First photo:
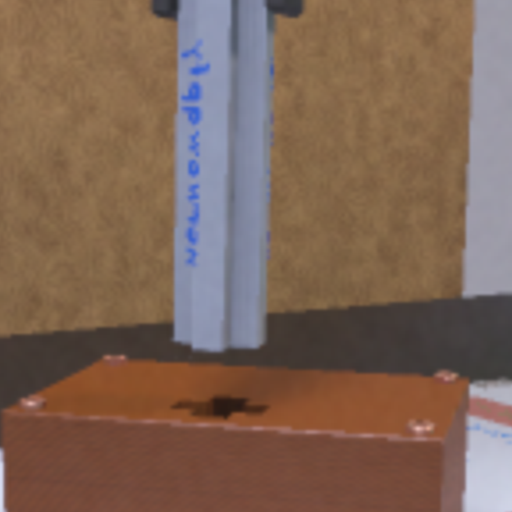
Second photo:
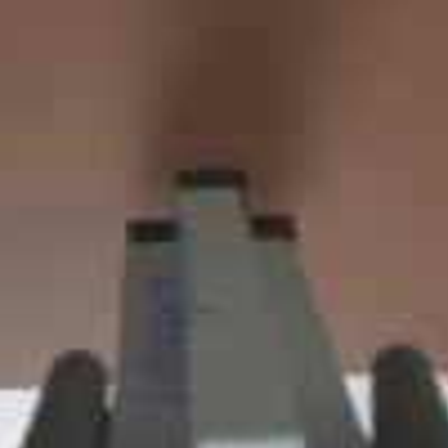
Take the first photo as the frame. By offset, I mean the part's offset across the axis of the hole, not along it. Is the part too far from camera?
Yes

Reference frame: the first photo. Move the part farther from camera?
No
